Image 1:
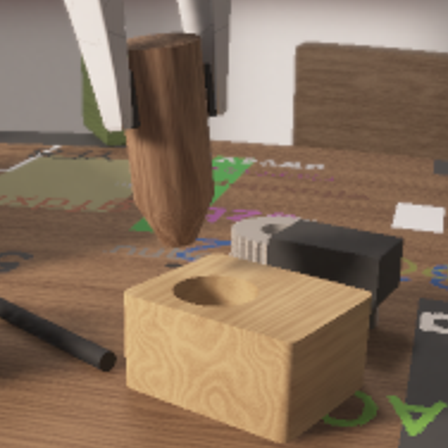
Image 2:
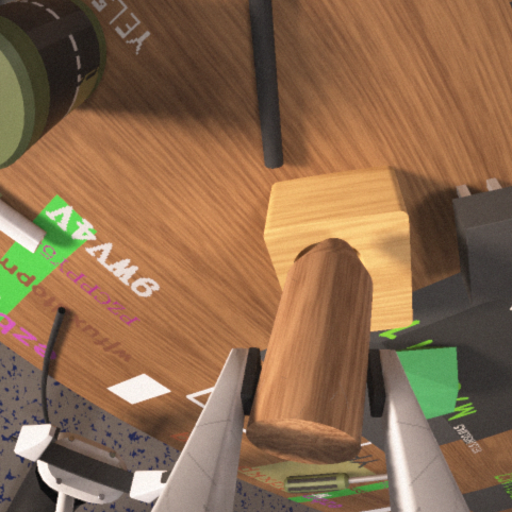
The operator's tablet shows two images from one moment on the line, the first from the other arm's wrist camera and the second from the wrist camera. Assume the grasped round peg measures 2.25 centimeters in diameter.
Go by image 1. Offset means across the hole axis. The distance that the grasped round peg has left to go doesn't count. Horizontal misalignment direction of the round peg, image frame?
left
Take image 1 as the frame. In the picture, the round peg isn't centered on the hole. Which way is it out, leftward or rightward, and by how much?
Leftward, 10 mm
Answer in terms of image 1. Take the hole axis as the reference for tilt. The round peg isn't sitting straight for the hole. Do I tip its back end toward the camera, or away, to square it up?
Away
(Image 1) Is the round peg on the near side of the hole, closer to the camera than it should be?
No
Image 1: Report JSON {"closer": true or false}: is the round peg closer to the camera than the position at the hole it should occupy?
{"closer": false}
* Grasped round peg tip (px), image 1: [179, 240]
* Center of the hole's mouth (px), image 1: [215, 290]
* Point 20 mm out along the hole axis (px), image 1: [216, 220]
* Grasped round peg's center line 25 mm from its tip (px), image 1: [170, 156]
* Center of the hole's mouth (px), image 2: [329, 269]
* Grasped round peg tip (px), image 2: [335, 251]
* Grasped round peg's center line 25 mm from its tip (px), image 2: [323, 319]
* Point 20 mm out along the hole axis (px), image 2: [330, 315]
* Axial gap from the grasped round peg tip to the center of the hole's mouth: 10 mm
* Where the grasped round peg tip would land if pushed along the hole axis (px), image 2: [334, 229]
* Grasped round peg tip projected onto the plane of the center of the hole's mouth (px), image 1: [179, 274]
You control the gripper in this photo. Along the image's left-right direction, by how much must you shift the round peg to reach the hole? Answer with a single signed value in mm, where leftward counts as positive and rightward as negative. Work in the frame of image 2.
+2 mm
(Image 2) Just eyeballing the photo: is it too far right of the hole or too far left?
It's too far right.
